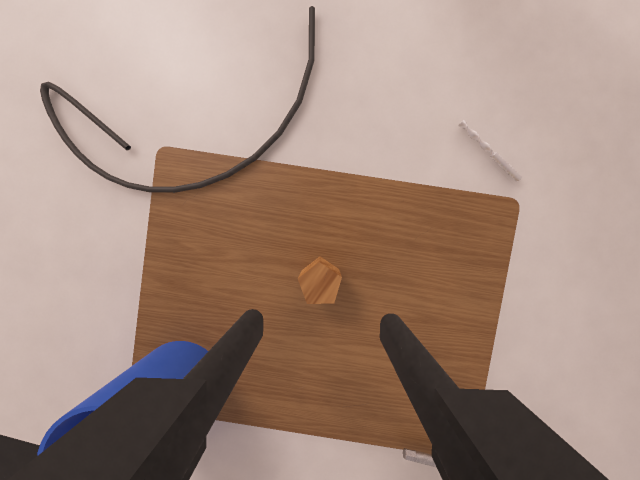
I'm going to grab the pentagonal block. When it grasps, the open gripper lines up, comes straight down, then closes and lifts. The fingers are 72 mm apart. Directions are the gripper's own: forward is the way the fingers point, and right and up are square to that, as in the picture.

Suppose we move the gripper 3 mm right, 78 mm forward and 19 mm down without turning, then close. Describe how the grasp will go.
The fingers miss it, and close on air.

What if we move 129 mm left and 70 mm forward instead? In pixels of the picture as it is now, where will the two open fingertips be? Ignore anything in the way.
(140, 291) and (219, 293)

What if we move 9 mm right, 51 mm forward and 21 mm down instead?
(289, 327) and (376, 329)

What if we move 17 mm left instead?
(236, 325) and (352, 328)

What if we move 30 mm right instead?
(311, 327) and (428, 331)

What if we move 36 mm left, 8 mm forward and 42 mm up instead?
(212, 256) and (323, 259)

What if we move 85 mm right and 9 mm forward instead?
(396, 324) and (508, 328)

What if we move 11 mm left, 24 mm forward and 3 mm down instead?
(257, 315) and (357, 318)

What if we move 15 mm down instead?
(263, 348) and (378, 352)
